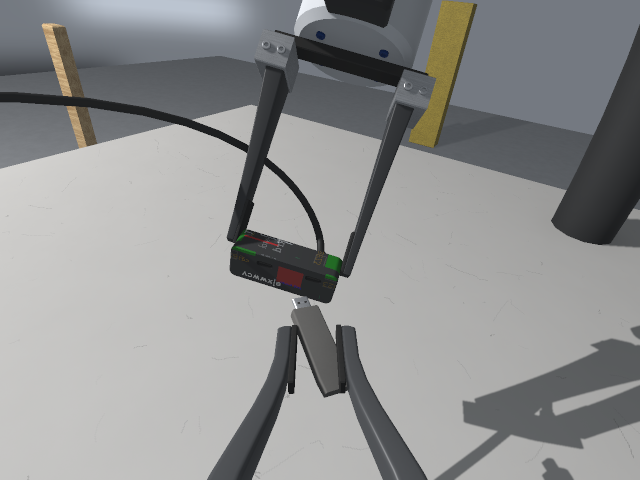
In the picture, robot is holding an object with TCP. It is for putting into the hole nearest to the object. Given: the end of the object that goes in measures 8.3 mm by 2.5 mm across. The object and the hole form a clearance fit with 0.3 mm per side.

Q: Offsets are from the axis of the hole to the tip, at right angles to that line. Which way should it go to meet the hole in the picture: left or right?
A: Right

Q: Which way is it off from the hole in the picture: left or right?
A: Left

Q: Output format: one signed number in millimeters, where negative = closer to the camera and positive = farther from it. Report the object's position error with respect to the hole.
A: 3

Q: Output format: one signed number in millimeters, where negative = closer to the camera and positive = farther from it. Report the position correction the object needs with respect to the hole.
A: -3

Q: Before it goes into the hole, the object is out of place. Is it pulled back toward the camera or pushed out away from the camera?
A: Pushed out

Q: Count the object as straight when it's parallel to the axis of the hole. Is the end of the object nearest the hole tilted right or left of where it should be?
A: left

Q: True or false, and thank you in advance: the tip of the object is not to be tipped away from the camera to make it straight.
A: False

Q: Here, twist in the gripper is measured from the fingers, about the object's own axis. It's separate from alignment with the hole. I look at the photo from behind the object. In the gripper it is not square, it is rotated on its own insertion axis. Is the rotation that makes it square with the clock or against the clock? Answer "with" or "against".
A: against

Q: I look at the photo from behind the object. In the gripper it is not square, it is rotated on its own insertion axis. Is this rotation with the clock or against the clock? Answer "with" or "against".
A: with

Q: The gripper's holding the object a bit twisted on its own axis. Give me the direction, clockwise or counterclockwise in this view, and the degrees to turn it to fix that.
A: Counterclockwise, 14°
